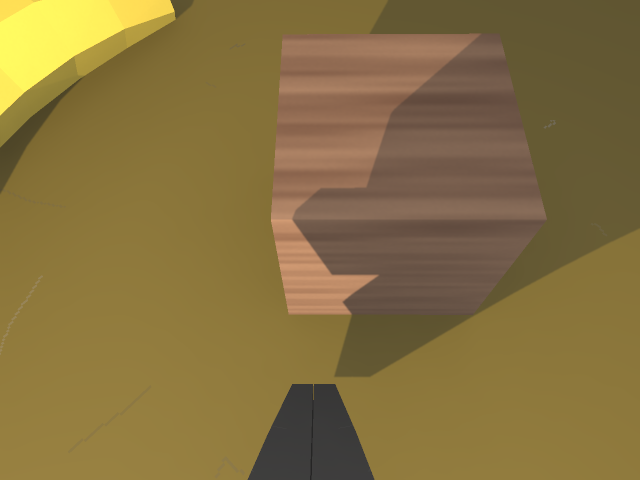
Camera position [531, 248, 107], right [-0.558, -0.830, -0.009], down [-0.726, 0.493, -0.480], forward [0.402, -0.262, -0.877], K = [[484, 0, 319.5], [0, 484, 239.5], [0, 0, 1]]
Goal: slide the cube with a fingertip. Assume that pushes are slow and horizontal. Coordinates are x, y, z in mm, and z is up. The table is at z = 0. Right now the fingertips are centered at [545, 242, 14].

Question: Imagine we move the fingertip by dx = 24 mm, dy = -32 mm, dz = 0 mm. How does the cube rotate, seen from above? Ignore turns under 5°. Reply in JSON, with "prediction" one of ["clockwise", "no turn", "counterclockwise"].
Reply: {"prediction": "no turn"}

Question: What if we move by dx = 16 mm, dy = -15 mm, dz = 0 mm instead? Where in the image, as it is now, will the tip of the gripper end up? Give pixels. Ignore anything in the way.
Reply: [331, 304]

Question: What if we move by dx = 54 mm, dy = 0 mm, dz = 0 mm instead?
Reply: [184, 209]

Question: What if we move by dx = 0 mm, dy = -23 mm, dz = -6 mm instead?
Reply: [408, 351]
